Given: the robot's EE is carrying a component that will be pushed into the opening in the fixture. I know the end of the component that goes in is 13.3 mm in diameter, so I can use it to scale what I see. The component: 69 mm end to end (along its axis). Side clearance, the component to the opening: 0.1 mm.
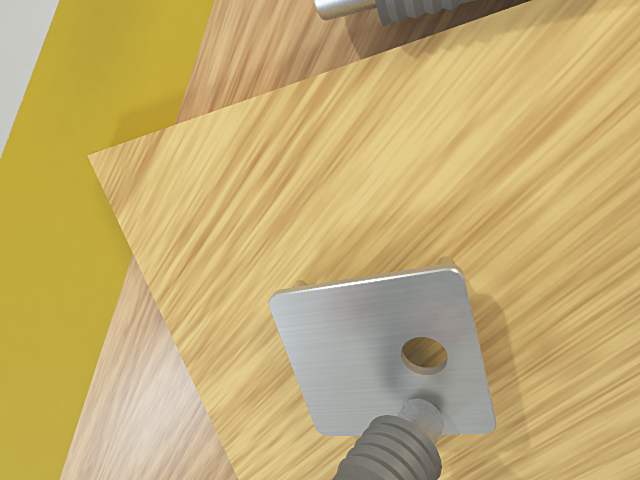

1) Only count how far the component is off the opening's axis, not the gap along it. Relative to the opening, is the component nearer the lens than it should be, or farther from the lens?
Farther
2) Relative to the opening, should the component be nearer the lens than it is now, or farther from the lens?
Nearer
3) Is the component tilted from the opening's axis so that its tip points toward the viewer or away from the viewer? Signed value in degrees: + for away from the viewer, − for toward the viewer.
1
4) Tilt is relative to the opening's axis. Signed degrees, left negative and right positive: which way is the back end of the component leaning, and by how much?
-19°
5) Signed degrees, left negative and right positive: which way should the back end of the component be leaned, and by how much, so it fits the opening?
+19°
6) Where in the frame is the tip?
[424, 416]
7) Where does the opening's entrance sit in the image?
[423, 356]
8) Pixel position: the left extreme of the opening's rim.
[400, 352]
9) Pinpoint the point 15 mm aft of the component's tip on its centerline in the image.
[403, 449]
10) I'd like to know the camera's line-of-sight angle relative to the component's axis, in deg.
46
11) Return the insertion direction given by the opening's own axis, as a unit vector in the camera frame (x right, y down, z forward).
[0.28, -0.37, 0.89]
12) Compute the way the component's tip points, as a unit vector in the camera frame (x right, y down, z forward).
[0.57, -0.31, 0.76]
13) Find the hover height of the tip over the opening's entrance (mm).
2.2
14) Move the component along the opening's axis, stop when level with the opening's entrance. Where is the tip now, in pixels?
[424, 411]
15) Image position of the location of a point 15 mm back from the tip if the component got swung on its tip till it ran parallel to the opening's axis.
[420, 456]
